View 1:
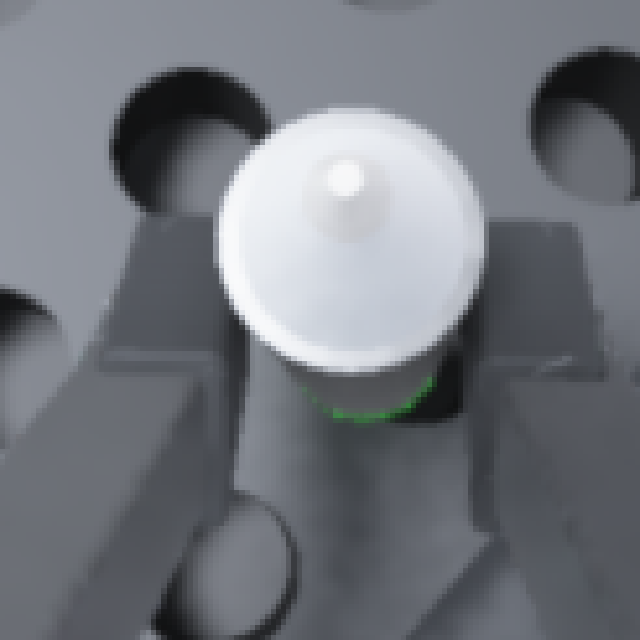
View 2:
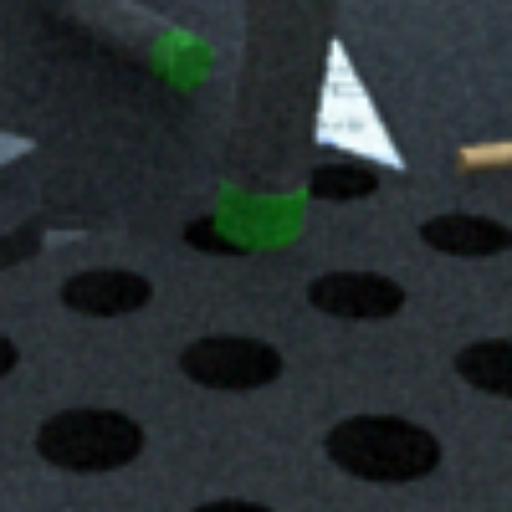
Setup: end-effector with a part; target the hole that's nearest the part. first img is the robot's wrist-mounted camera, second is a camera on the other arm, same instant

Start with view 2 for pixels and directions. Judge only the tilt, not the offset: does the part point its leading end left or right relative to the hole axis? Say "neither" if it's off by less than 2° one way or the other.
Left
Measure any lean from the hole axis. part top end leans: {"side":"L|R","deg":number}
{"side":"R","deg":5}
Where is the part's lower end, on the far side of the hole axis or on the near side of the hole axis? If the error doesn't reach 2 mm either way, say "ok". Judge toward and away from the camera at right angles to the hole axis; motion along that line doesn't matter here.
ok
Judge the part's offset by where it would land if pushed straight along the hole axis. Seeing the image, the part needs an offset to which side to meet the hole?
The left
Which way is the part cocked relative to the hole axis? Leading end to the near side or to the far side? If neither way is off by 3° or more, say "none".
none
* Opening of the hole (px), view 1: (416, 343)
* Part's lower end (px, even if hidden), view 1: (363, 342)
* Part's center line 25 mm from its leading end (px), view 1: (361, 324)
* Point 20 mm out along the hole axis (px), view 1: (436, 329)
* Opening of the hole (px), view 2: (226, 233)
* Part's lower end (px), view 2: (256, 231)
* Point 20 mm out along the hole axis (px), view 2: (231, 136)
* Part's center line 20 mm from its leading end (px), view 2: (271, 134)
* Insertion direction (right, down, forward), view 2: [0.07, 0.80, 0.59]
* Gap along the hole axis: 1 mm
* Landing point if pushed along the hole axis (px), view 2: (256, 234)
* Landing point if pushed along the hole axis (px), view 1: (363, 343)
